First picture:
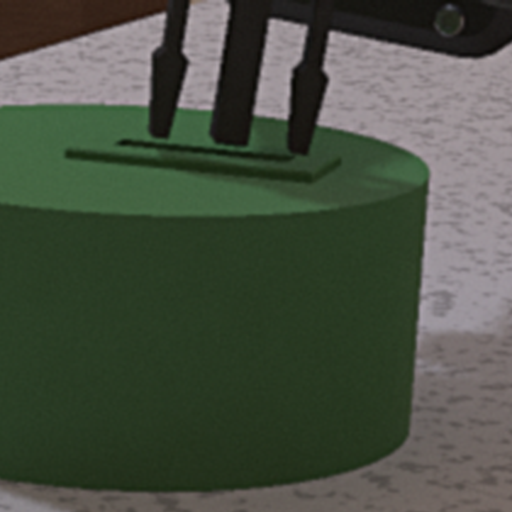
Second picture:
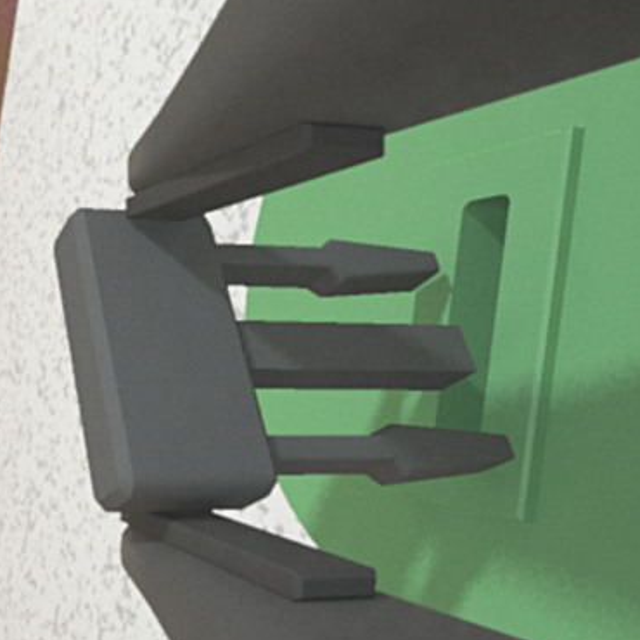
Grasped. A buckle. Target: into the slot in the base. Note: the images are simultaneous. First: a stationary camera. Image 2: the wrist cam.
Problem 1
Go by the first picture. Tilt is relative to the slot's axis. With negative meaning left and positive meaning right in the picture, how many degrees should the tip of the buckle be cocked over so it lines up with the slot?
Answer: 6°
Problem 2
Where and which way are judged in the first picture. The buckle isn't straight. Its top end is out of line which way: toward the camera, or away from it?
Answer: toward
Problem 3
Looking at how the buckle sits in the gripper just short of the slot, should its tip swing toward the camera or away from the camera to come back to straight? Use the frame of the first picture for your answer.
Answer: Its tip should swing 2° toward the camera.
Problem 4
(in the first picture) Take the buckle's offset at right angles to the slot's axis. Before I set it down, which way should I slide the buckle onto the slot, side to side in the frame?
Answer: Left
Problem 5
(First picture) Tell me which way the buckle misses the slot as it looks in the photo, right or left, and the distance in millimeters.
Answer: Right, 3.6 millimeters
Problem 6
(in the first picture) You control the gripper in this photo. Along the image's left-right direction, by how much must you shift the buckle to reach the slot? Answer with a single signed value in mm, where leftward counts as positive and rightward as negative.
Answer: +3.6 mm
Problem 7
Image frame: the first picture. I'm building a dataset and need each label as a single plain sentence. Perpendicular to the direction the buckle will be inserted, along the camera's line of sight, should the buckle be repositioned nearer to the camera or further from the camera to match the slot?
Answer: It should be repositioned further from the camera.
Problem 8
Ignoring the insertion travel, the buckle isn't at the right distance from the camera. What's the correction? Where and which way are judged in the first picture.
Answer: Move it farther from the camera.
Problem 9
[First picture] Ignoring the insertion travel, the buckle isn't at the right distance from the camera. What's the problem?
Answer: It's too close to the camera.
